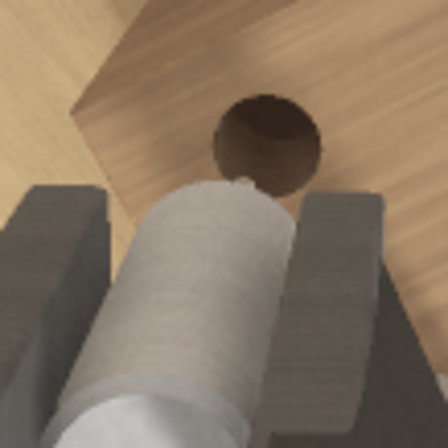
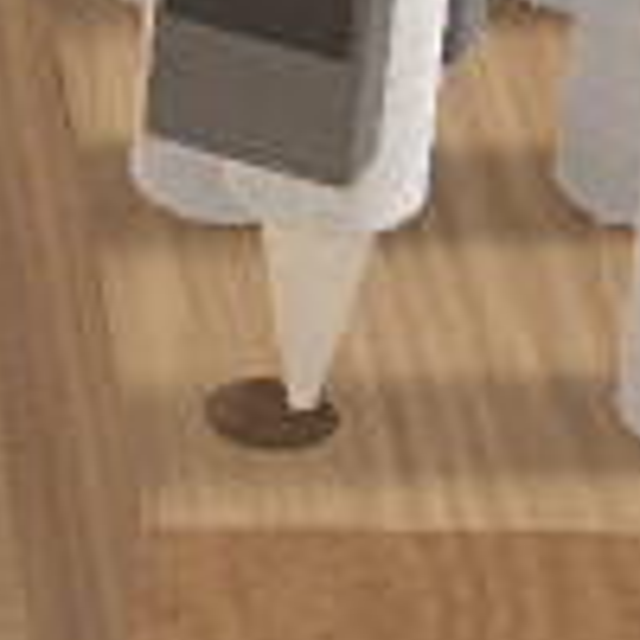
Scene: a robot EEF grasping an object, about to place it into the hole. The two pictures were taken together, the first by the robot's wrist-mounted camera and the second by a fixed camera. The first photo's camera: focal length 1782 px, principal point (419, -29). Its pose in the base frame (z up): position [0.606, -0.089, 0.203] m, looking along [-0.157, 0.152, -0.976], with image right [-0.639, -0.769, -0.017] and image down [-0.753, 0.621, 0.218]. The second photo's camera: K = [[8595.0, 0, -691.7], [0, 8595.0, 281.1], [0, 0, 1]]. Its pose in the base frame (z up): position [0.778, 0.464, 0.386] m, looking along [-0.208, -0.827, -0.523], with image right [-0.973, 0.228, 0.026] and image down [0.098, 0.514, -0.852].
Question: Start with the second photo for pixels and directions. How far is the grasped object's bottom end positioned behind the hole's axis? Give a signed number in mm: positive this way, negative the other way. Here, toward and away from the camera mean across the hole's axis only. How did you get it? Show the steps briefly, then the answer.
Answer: The second photo: tip at (301, 402), hole at (270, 414)
The first photo: tip at (244, 187), hole at (267, 147)
Let g be the gap along the axis, d the offset away from the second photo's camera, and s the offset to the right in the second photo
s ≈ 2.1 mm
In the second photo it looks 1.1 mm out along the axis: 0.85 g + 0.53 d = 1.1
In the first photo it looks -0.9 mm across the axis (right is positive): 0.81 d + 0.58 s = -0.9
Solving: g = 2.9 mm, d = -2.6 mm
Answer: -2.6
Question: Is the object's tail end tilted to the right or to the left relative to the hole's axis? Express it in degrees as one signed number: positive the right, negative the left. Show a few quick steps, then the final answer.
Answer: Tip at (301, 402)
10 mm back along its center line: (313, 286)
If it were straight, that would be at (313, 286)
The difference has a component of 0.4 px to the right
At about 13.75 px/mm, that's 0.4 / 13.75 = 0.0 mm
Its tail end leans asin(0.0 / 10) = 0° that way
Answer: 0
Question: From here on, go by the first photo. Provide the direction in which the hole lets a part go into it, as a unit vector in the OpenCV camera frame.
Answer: [0.02, -0.22, 0.98]
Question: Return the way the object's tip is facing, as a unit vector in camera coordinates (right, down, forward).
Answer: [0.01, -0.22, 0.98]
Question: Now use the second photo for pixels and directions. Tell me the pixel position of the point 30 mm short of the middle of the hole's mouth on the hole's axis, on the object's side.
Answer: (305, 65)
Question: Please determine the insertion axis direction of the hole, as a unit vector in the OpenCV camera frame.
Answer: [-0.03, 0.85, 0.52]
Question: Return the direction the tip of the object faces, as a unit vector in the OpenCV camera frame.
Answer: [-0.03, 0.85, 0.52]
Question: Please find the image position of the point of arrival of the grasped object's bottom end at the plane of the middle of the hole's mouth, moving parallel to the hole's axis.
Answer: (297, 436)
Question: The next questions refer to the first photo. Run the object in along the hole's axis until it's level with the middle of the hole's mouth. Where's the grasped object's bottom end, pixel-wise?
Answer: (247, 176)
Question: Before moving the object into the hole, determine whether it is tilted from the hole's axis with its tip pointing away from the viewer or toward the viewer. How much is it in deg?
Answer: 0 deg
